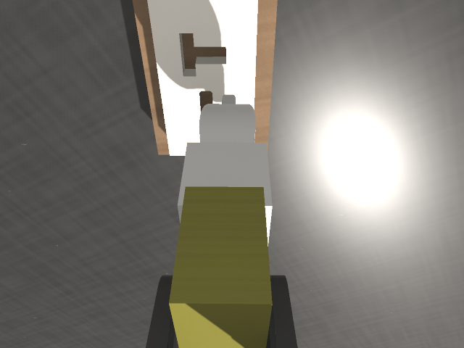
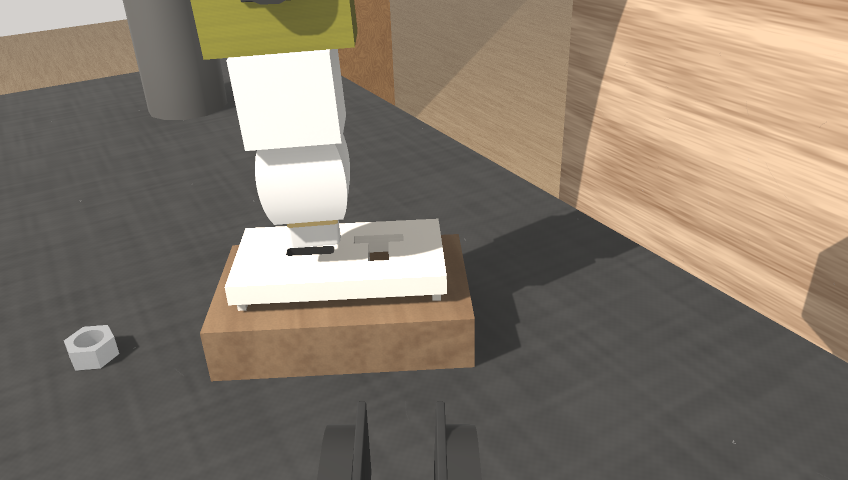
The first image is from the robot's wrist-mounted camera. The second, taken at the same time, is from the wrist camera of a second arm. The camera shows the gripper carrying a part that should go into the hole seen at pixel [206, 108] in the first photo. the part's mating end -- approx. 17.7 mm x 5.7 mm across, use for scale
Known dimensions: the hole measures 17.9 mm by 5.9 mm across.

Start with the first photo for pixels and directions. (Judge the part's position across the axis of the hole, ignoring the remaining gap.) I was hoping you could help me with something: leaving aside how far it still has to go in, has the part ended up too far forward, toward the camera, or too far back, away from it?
forward

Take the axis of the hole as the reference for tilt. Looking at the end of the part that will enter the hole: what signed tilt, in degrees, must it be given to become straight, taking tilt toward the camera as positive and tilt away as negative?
-2°

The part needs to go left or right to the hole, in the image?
Left

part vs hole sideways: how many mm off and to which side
10.1 mm, right
